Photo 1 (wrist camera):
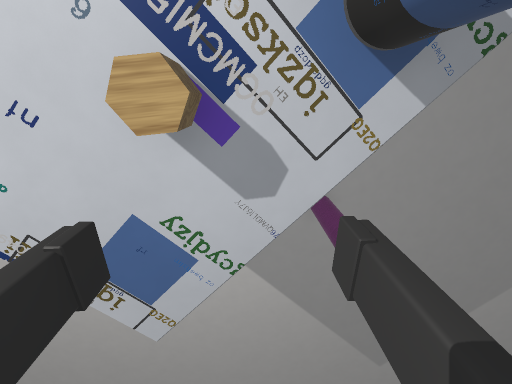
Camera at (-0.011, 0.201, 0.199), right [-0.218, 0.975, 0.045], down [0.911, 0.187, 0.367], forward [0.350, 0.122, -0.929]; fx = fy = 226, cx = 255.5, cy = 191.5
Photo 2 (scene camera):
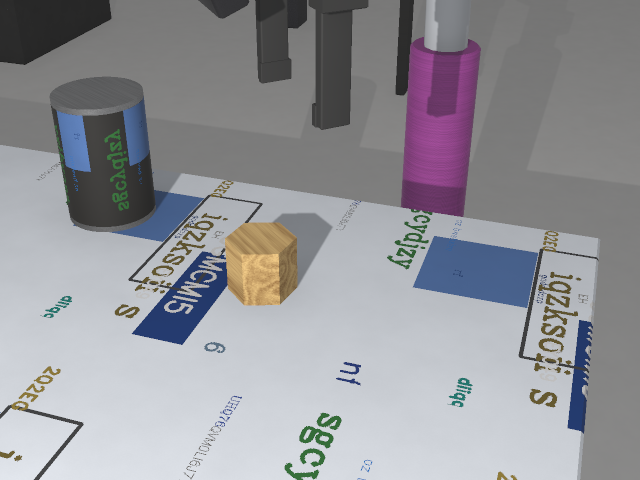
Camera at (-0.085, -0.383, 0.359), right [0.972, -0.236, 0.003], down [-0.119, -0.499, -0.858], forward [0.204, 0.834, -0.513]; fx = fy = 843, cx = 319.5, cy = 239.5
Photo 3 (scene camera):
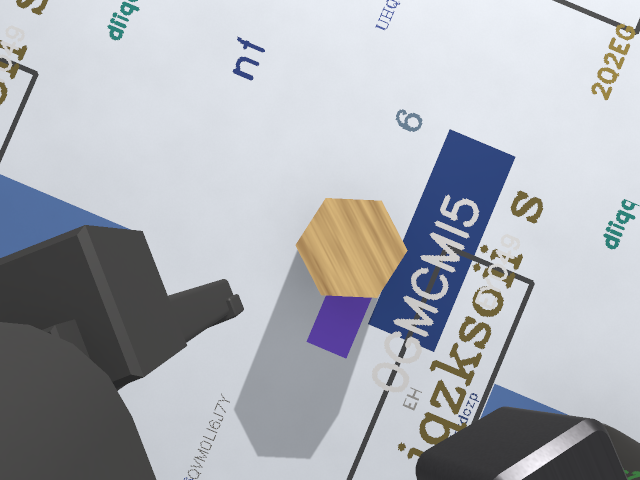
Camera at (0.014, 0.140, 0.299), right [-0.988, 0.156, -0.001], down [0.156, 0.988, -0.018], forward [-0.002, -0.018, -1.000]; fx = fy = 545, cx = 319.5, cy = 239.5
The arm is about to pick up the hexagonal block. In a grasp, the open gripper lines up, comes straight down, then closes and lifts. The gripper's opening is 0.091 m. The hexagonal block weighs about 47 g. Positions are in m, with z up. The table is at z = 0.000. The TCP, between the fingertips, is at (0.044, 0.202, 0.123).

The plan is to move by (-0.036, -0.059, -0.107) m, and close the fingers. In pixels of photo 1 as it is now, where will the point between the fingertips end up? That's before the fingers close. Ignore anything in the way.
(164, 110)

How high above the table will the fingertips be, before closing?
0.016 m

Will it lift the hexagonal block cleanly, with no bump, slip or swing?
Yes.

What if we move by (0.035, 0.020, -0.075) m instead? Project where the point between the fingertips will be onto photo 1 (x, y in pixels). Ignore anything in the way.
(248, 231)

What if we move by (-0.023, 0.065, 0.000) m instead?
(395, 225)
